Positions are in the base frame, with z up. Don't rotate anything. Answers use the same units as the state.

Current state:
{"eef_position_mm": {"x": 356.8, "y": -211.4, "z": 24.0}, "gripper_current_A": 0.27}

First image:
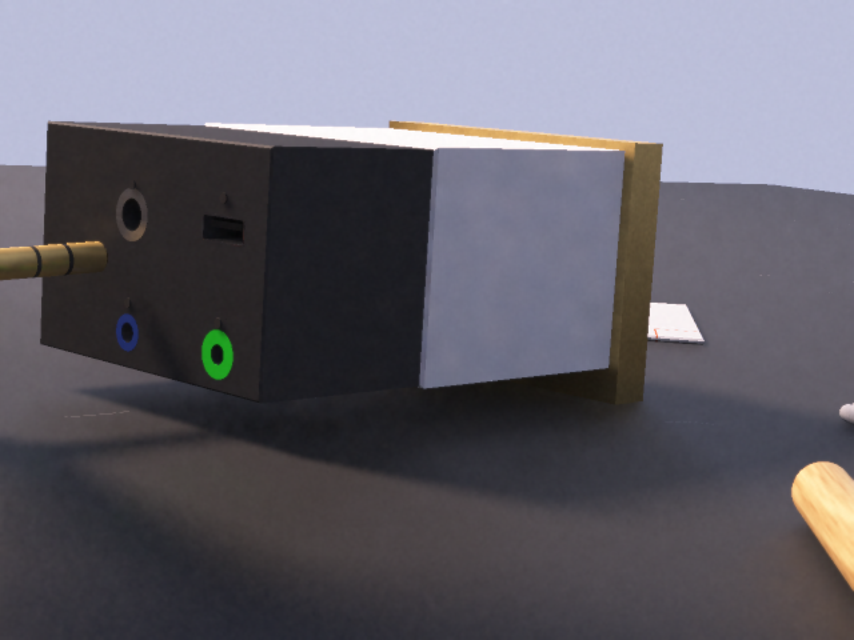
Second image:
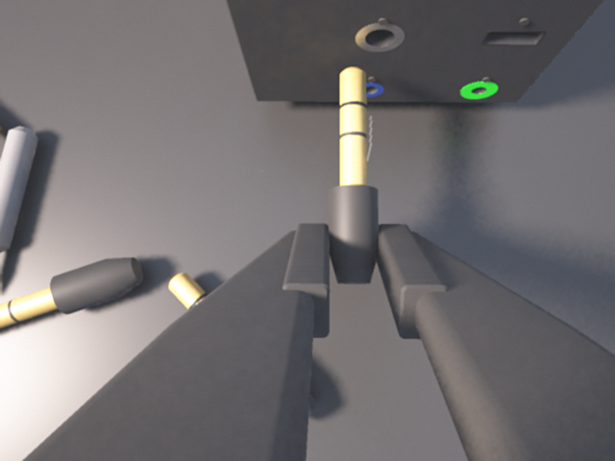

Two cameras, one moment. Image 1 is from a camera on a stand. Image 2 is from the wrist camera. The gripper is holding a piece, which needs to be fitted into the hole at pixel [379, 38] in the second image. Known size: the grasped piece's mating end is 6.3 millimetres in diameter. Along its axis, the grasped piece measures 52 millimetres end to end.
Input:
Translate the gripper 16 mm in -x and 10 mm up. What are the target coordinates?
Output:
{"x": 340.8, "y": -211.4, "z": 34.0}
